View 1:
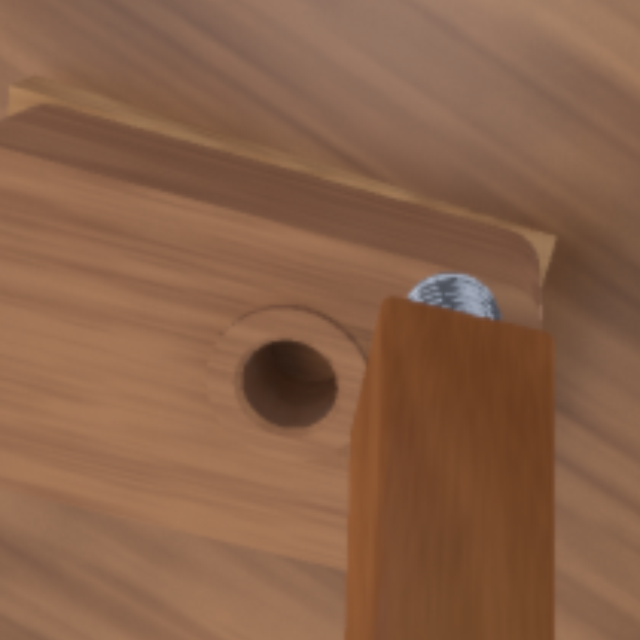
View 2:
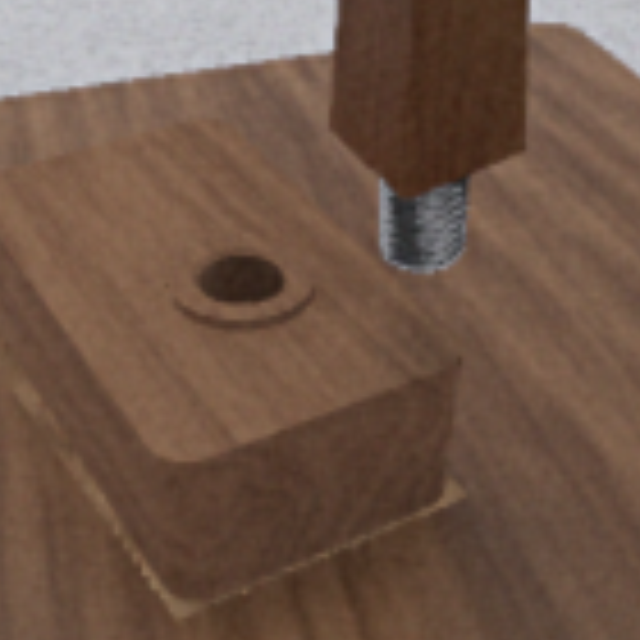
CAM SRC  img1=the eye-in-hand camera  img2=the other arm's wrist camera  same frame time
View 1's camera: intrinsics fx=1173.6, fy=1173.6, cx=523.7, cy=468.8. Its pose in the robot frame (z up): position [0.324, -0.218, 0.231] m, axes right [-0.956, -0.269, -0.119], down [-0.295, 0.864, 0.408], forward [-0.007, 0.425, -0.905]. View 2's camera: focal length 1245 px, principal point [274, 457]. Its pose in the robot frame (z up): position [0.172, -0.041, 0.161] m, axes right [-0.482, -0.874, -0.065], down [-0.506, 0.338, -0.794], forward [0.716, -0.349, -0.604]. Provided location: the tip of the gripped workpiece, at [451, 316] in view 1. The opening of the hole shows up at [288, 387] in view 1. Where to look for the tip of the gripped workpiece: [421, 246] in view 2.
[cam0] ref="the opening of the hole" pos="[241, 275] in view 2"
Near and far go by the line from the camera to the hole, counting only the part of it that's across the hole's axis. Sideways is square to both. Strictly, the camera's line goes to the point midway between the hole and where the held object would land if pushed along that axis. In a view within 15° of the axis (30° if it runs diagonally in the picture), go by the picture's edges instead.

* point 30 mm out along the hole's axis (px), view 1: [253, 462]
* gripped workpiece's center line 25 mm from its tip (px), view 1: [450, 393]
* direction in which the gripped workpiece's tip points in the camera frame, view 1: [-0.05, -0.55, 0.83]
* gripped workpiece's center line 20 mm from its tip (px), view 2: [425, 156]
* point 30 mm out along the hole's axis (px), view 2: [237, 135]
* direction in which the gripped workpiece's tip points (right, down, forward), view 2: [0.06, 0.64, 0.77]
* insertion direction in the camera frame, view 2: [0.00, 0.73, 0.69]
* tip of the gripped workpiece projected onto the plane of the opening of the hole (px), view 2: [416, 302]
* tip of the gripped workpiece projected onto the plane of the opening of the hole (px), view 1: [455, 292]

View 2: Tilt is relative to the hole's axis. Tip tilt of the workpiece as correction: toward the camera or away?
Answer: As correction, the tip should be tilted 7° toward the camera.

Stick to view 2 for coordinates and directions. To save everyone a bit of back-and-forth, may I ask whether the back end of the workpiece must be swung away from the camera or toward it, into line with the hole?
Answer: Away

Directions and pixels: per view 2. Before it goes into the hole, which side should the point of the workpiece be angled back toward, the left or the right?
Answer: It should be angled back toward the left.

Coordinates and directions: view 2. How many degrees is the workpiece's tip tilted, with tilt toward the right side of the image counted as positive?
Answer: 3°

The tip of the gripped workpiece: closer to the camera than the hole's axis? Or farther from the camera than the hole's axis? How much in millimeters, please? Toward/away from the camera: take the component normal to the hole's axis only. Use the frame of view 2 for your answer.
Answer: 7.3 mm closer

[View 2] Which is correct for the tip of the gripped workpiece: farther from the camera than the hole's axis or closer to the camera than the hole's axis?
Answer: closer

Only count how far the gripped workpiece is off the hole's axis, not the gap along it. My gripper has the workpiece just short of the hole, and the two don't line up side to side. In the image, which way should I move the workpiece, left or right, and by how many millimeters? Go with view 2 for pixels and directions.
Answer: Left, 33.6 mm

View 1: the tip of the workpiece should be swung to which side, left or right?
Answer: right

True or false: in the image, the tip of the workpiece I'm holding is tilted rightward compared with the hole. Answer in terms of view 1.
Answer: False
